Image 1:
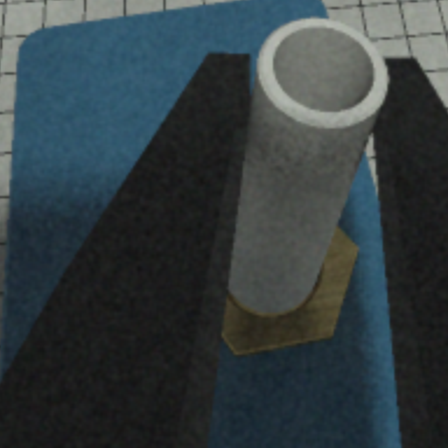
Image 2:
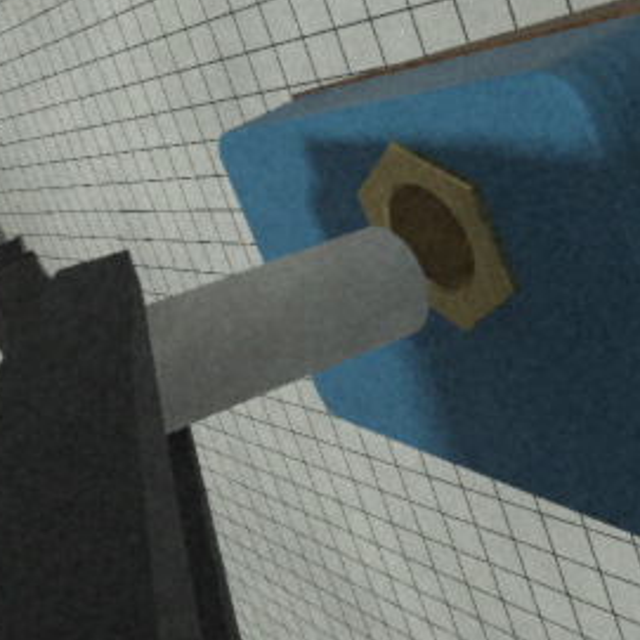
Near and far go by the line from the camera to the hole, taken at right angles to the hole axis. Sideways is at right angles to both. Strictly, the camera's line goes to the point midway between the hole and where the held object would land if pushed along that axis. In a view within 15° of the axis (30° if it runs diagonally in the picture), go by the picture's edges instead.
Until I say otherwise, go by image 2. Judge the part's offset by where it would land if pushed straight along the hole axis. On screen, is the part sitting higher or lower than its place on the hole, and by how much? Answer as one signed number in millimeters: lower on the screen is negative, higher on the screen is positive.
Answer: -3 mm
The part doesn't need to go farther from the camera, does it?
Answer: Yes, it does.
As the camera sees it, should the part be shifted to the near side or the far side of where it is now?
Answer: the far side
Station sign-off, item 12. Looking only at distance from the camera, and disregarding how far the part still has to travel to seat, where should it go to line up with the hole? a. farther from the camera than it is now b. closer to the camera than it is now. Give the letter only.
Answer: a
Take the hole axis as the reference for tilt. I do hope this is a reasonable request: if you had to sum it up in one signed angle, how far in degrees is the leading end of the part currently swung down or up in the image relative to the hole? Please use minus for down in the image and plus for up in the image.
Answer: -7.2°
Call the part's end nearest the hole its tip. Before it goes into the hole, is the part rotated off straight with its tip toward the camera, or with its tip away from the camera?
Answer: It's rotated with its tip away from the camera.
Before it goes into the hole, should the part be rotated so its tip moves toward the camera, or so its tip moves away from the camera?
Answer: It should be rotated so its tip moves toward the camera.
